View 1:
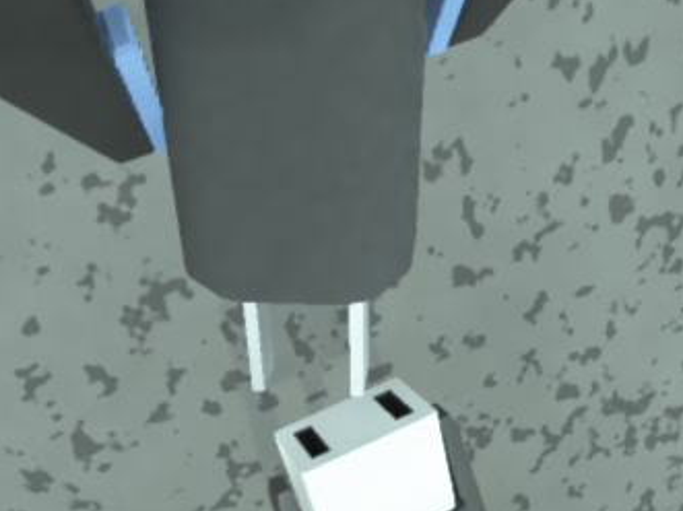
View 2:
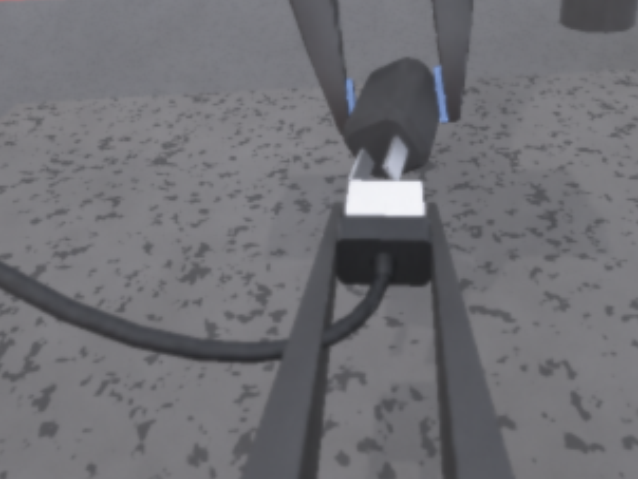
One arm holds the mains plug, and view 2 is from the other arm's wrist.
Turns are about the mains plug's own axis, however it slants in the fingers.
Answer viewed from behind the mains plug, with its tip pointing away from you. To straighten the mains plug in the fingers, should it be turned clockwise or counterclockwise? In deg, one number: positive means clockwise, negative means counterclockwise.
-22

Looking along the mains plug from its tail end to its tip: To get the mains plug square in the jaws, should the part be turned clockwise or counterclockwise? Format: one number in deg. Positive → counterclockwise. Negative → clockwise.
22

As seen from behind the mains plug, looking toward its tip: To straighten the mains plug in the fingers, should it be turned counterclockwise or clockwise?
counterclockwise

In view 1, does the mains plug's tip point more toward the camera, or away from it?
away
